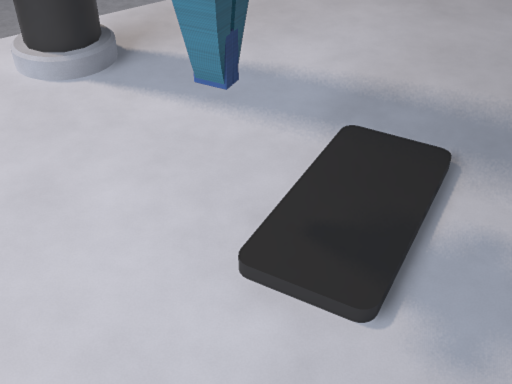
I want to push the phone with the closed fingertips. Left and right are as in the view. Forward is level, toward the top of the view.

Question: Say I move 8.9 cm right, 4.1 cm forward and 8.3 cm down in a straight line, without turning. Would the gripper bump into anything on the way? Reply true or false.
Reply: true
